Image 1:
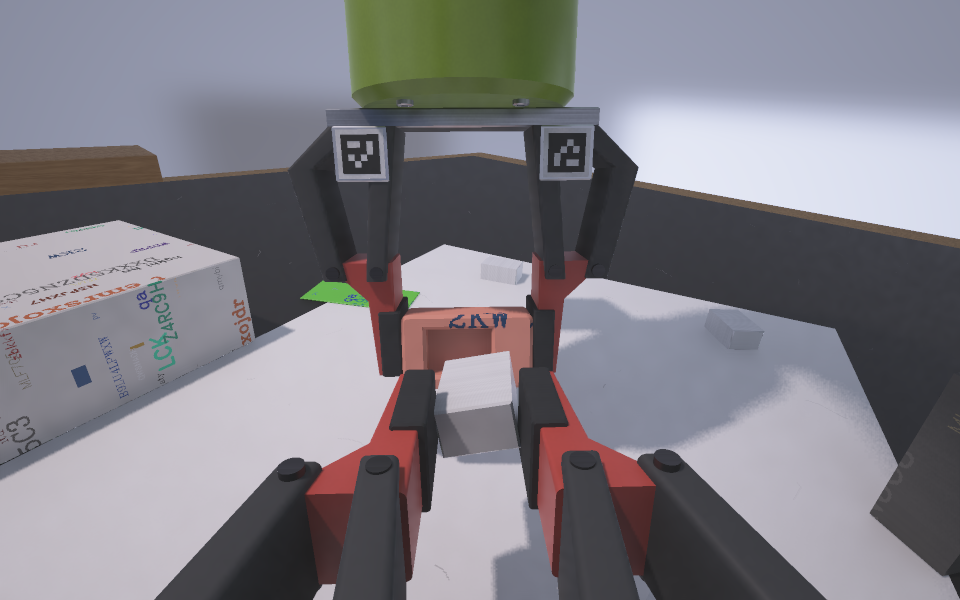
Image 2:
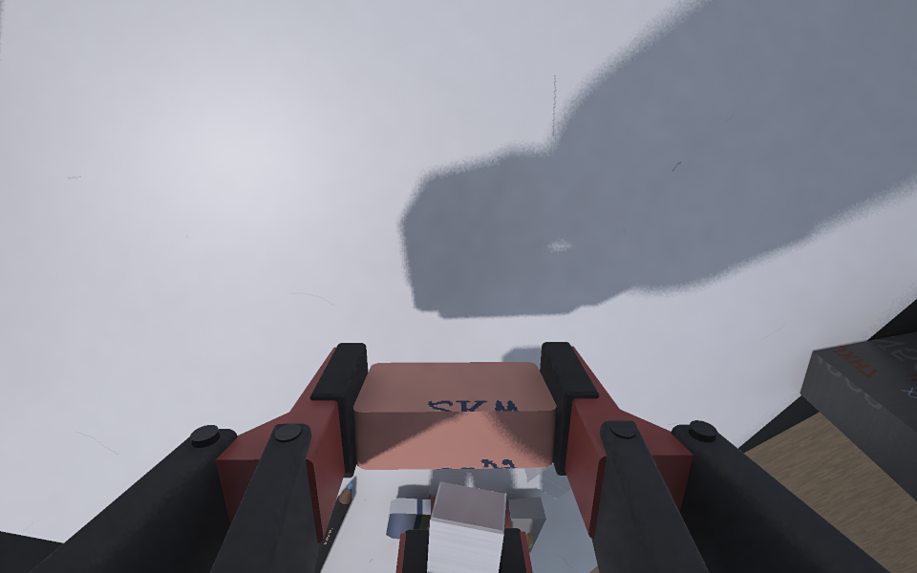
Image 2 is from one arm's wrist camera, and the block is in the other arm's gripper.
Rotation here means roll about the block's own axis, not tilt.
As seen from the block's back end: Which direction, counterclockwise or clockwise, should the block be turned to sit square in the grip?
Clockwise

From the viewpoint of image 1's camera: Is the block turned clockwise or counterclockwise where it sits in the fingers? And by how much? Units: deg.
10.2° counterclockwise

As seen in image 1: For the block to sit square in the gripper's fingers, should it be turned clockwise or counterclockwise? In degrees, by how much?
10.2° clockwise

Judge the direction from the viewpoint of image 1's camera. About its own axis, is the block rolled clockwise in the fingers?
No
